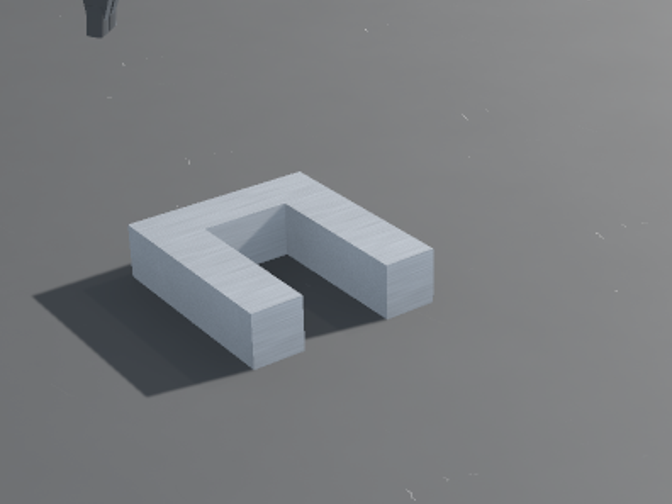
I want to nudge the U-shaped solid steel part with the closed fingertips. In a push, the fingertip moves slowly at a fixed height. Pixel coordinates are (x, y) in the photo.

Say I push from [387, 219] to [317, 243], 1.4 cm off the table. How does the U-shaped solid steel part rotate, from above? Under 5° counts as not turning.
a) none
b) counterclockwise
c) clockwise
a
